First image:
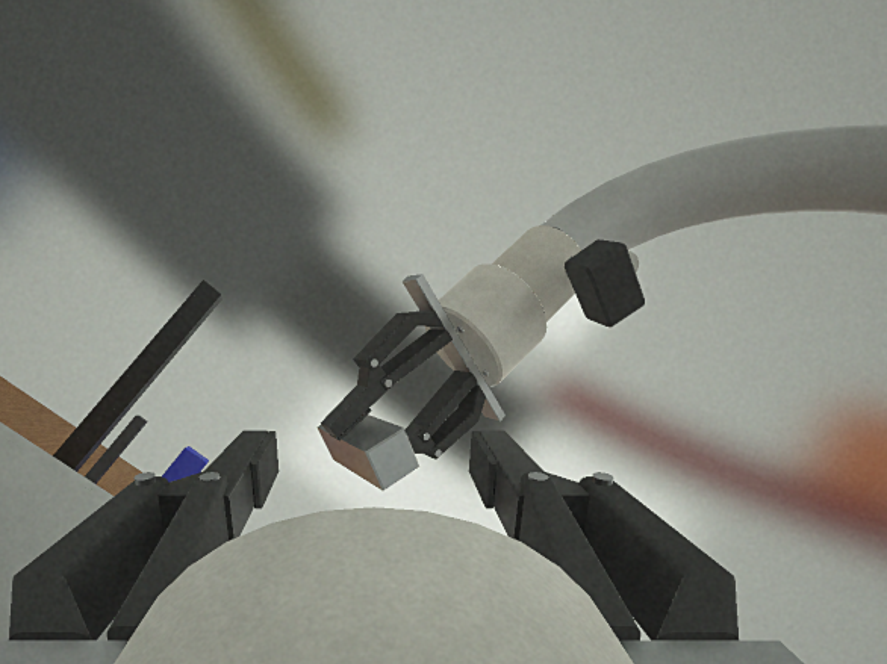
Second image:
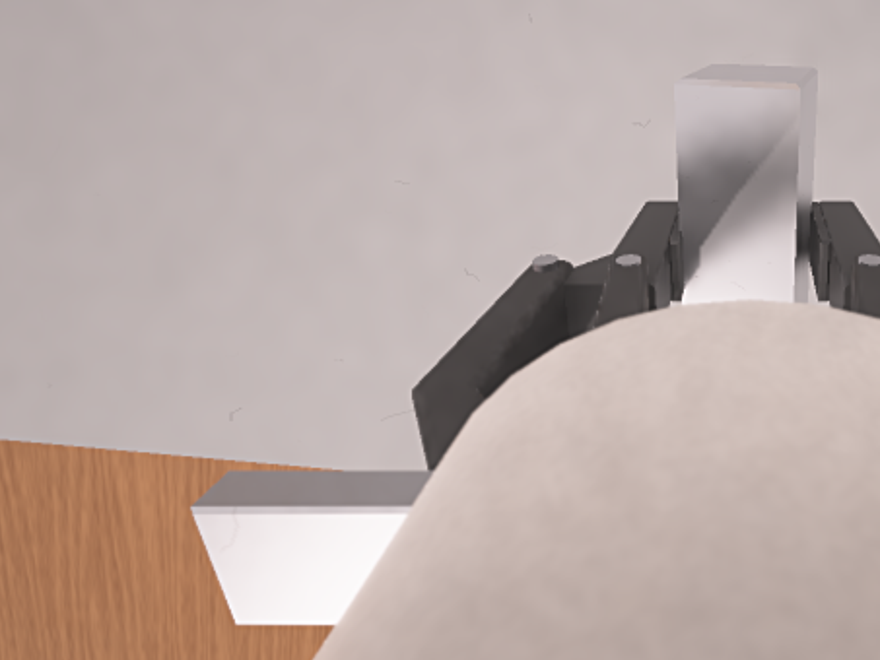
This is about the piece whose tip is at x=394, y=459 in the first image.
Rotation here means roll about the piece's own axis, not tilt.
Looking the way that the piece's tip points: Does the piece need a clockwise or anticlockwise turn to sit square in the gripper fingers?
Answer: Clockwise

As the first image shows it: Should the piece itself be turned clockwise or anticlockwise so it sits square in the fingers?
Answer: Anticlockwise

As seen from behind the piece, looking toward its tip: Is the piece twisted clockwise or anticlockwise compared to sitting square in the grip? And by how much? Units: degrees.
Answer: 13° anticlockwise
